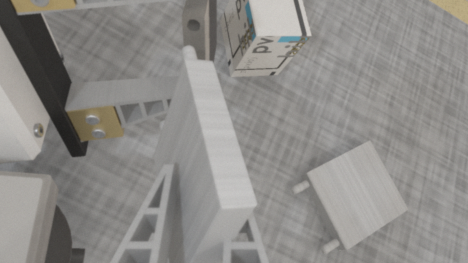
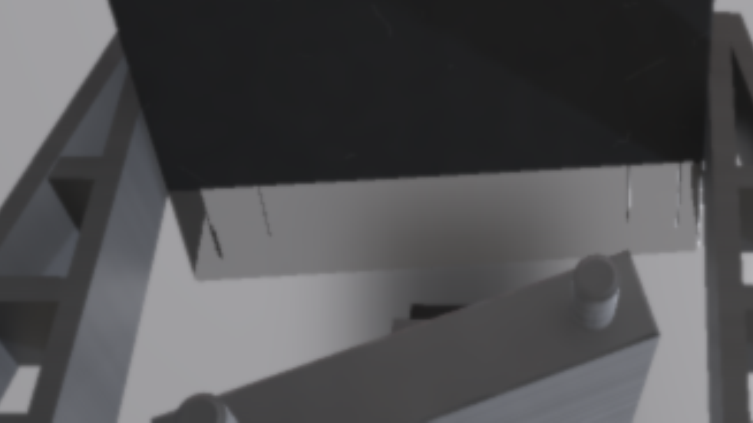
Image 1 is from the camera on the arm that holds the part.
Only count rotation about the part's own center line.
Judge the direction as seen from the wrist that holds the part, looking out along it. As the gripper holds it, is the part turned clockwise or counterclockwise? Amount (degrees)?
clockwise, 20 deg
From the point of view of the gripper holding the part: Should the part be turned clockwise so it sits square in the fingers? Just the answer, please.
no
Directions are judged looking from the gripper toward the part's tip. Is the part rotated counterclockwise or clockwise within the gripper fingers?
clockwise
